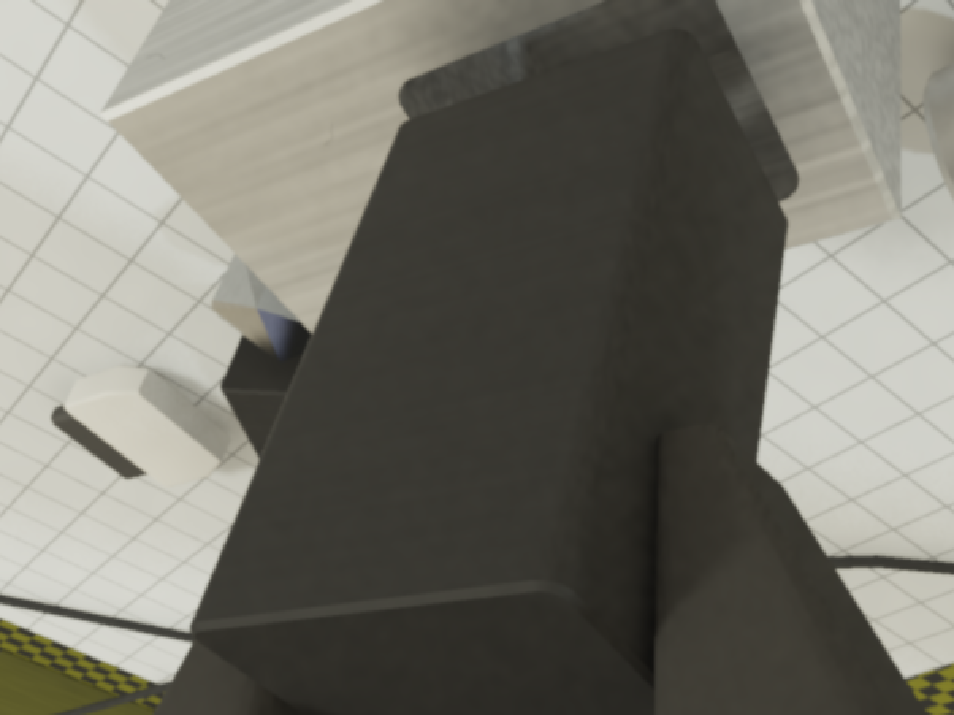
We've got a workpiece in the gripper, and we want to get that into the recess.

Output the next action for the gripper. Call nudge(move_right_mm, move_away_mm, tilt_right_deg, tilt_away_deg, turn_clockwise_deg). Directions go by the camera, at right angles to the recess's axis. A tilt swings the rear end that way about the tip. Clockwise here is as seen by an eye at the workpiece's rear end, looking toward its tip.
nudge(-0.3, 0.4, 2, -2, 0)

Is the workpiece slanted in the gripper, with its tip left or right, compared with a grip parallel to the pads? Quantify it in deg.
Right, 2°
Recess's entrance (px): (600, 141)
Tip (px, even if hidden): (595, 176)
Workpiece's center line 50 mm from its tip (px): (469, 644)
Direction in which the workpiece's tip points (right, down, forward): [0.16, -0.81, 0.56]
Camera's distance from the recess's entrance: 12.3 cm
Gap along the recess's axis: 5.6 mm
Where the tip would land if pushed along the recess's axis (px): (603, 139)
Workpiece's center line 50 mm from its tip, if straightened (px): (493, 640)
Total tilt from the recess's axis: 2°
